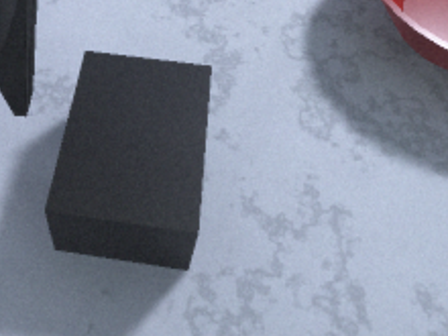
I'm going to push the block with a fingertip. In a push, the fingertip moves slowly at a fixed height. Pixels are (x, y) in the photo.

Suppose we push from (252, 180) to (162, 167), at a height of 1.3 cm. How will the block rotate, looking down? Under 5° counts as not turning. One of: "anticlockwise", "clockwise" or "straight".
straight
